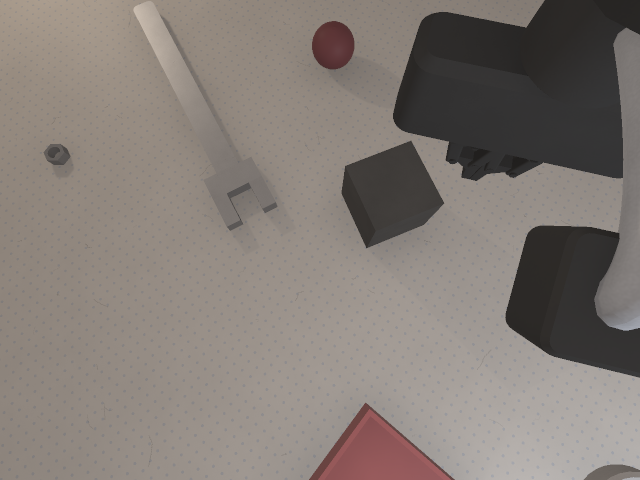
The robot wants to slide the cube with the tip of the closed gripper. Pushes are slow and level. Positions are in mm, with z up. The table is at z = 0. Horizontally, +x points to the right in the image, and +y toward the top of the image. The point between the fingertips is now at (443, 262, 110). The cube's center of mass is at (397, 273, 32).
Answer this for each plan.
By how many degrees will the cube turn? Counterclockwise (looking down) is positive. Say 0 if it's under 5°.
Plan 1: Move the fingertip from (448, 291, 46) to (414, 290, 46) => 28
